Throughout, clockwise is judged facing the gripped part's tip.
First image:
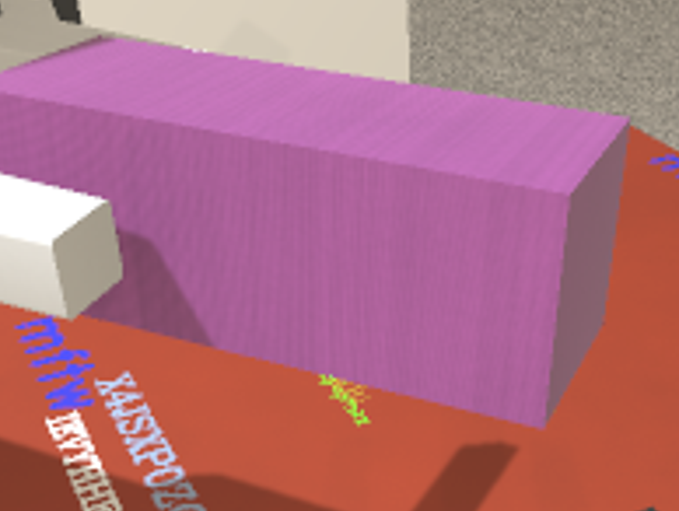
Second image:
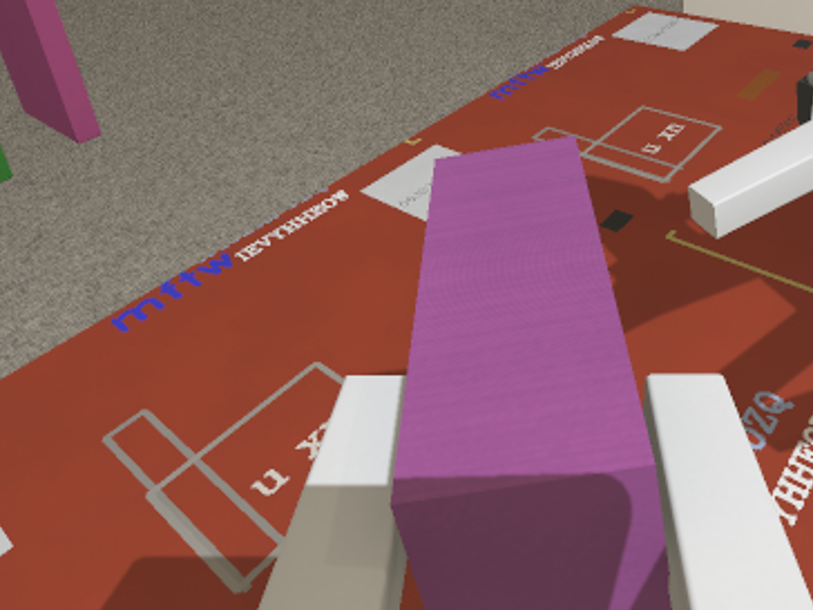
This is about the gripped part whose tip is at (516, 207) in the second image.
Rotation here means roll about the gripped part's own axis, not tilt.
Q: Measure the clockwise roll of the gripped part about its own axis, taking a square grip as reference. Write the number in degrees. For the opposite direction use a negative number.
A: +9
